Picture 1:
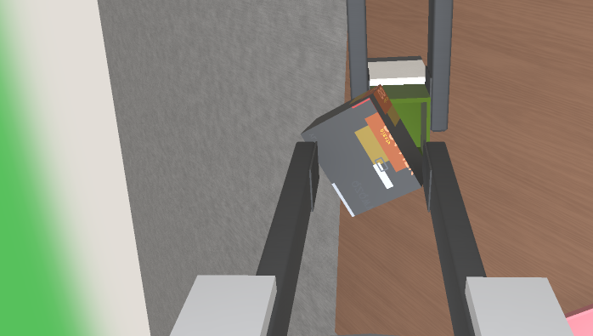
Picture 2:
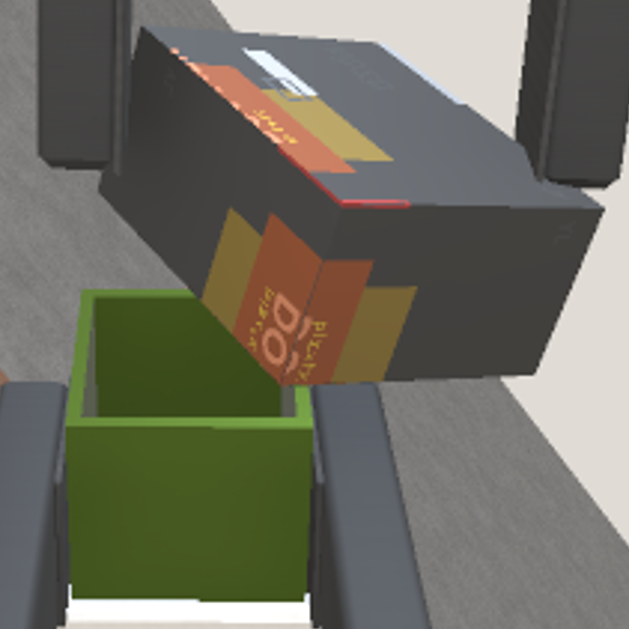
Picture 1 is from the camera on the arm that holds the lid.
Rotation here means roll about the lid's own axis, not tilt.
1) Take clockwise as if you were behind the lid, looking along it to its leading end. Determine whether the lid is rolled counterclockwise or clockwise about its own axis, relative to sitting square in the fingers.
Counterclockwise

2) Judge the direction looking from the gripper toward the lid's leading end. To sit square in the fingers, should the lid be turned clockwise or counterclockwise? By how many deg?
31 degrees clockwise

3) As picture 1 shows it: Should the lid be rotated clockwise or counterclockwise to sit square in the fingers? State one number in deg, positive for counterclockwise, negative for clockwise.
-31
